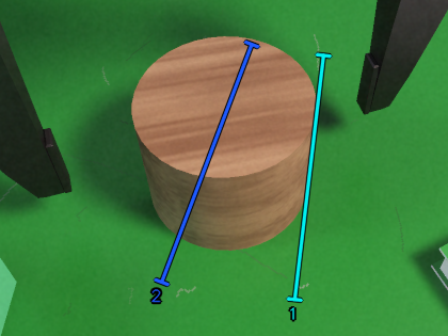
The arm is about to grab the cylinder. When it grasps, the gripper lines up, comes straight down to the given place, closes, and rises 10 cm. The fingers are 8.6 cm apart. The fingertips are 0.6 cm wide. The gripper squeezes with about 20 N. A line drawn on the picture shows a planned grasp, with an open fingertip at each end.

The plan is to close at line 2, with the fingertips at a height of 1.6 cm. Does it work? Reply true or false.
true
